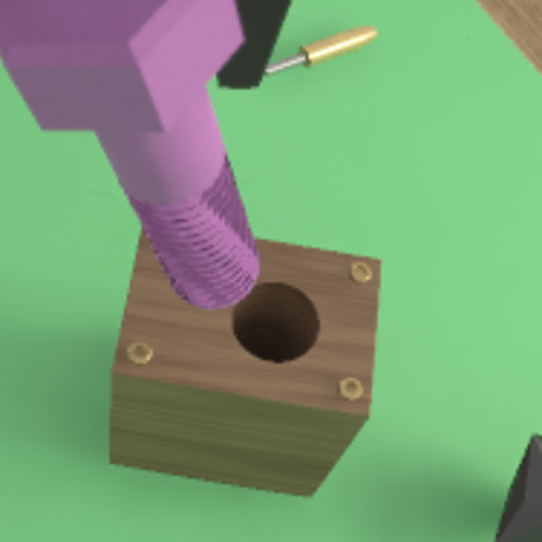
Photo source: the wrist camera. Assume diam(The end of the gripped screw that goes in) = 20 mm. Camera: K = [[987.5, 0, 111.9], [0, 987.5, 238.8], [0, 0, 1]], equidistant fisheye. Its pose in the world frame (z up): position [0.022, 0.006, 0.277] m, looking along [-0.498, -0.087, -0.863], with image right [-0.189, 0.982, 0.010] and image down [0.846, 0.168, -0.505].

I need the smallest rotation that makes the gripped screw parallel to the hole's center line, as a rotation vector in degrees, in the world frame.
[-15, -6, 0]
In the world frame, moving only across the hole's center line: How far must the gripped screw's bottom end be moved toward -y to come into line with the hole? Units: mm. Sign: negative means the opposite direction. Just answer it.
-16.7
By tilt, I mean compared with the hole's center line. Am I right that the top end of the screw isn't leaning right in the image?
Yes
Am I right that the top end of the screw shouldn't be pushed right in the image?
No
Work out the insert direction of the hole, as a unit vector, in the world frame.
[0.00, 0.00, -1.00]
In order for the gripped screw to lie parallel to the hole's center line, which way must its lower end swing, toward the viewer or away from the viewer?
toward
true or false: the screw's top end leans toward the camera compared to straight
true
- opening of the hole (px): (275, 321)
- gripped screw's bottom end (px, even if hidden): (214, 268)
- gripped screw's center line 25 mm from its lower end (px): (193, 215)
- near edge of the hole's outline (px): (265, 360)
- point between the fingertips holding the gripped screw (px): (103, 73)
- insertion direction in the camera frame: [-0.01, 0.51, 0.86]
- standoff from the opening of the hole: 22.8 mm
